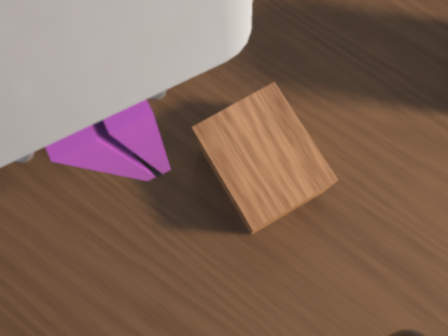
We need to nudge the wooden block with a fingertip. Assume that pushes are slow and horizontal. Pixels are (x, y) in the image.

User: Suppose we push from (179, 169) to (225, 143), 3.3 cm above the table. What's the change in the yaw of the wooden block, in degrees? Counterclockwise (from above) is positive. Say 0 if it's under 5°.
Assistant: -15
